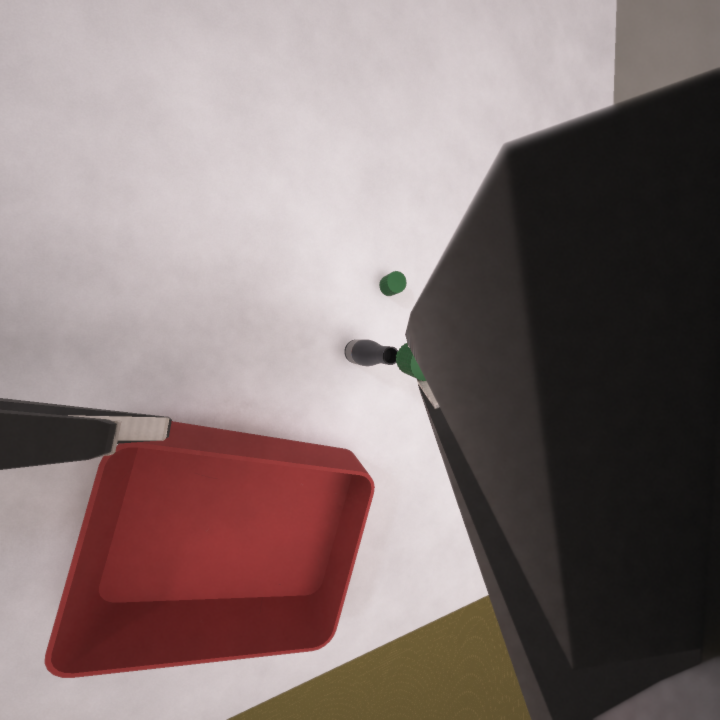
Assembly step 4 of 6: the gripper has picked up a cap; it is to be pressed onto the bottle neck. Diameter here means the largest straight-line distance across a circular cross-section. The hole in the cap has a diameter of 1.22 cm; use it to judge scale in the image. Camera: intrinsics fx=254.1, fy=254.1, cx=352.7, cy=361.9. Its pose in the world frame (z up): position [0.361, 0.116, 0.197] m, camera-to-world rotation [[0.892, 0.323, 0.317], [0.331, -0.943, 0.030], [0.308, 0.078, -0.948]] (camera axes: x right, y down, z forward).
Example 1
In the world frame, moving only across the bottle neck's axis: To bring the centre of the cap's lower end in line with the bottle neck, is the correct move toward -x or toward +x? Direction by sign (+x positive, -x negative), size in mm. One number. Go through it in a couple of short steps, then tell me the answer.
Move toward the bottom of the picture ≈ 0.1 mm, along [0.23, -0.97, 0.00]
Move away from the viewer ≈ -1.7 mm, along [0.97, 0.23, 0.00]
x: 0.1 × 0.23 + -1.7 × 0.97 = -1.6 mm
=> -1.6
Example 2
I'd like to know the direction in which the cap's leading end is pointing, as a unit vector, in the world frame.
[0.01, 0.09, -1.00]
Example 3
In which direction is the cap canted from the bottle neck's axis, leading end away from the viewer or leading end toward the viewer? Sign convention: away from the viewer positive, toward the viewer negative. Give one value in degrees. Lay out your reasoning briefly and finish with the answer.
If it were straight, the cap would be seen about 31° from end-on
It's seen about 30° from end-on
Its rear end leans 31 - 30 = 1° toward the viewer, so its leading end points away from the viewer
=> 1
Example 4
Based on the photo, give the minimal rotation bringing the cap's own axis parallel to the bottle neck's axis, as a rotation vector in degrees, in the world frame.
[-5, 0, 0]
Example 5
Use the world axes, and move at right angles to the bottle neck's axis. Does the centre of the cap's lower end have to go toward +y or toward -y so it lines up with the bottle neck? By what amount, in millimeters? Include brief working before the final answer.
Move toward the bottom of the picture ≈ 0.1 mm, along [0.23, -0.97, 0.00]
Move away from the viewer ≈ -1.7 mm, along [0.97, 0.23, 0.00]
y: 0.1 × -0.97 + -1.7 × 0.23 = -0.5 mm
=> 0.5 mm -y
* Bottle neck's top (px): [391, 355]
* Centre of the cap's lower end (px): [411, 357]
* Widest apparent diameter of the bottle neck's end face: 19 px
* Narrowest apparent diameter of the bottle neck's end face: 17 px
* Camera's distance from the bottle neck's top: 14.9 cm
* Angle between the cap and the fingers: 17°
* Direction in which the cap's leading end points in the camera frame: [-0.27, -0.16, 0.95]
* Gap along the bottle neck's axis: 19.3 mm
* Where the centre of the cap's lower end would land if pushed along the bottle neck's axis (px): [393, 355]
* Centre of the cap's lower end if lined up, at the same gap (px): [408, 357]
